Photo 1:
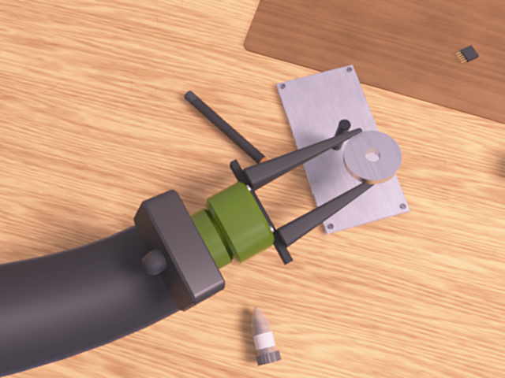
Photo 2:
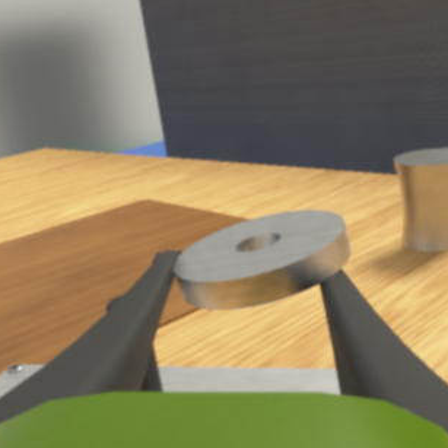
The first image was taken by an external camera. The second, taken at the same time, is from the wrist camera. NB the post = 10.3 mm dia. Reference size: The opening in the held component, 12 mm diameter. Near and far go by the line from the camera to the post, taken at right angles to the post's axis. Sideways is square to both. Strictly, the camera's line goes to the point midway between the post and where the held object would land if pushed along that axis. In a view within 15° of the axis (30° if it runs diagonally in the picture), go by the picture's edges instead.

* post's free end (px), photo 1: (344, 124)
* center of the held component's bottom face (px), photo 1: (371, 159)
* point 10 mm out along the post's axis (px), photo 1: (347, 118)
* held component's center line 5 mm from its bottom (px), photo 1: (372, 156)
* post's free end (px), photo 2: (124, 300)
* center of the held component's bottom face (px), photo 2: (265, 269)
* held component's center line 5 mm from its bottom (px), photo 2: (260, 251)
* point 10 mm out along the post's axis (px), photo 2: (117, 265)
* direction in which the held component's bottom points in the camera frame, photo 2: [0.26, 0.90, 0.35]
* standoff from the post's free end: 4.3 mm
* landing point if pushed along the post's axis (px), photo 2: (267, 284)
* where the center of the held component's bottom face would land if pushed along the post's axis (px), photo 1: (370, 161)

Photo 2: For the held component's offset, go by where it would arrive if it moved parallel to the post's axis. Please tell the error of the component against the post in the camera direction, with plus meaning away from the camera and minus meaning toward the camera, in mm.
-6.2 mm

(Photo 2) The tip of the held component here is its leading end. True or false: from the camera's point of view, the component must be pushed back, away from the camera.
True

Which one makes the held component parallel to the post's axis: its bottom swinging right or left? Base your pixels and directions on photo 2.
left

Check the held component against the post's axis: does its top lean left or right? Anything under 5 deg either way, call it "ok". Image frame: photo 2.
left
